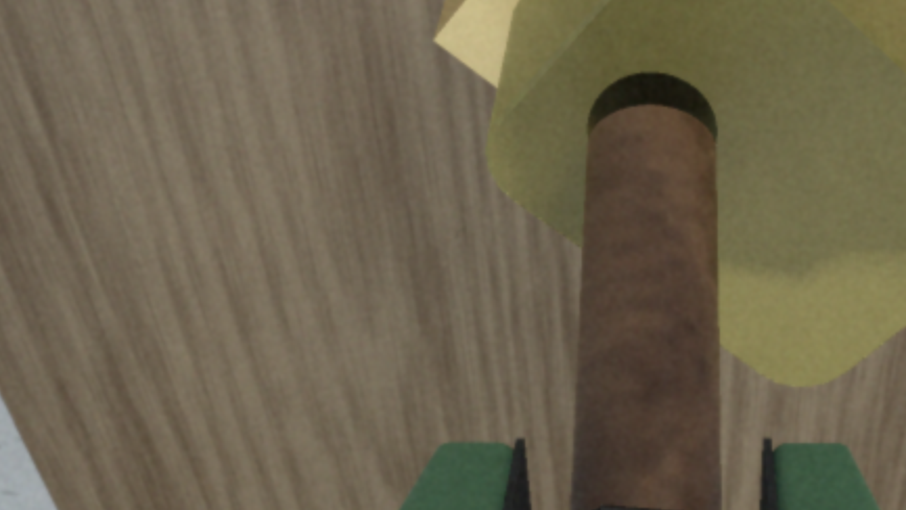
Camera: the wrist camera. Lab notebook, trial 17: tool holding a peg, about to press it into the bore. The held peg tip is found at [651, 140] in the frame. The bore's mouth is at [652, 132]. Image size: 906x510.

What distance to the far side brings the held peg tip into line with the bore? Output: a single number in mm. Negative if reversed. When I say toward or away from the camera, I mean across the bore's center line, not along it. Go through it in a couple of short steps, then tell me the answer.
Tip at [651, 140], bore at [652, 132]
Gap along the axis ≈ 1.5 mm
Pushed straight in, it lands at [652, 132]
Its miss has a component of 0.1 px to the far side
Scale that way ≈ 9.1 px/mm
Offset = 0.1 / 9.1 = 0.0 mm
=> 0.0
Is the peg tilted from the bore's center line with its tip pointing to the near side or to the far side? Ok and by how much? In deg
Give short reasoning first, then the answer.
If it were straight, the peg would be seen about 31° from end-on
It's seen about 47° from end-on
Its tail end leans 47 - 31 = 16° to the far side, so its tip points to the near side
=> 16° to the near side
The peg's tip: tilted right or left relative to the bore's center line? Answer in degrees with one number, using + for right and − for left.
-1
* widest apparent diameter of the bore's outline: 130 px
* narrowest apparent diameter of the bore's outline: 115 px
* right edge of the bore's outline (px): [717, 135]
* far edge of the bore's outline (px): [650, 188]
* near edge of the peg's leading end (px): [653, 104]
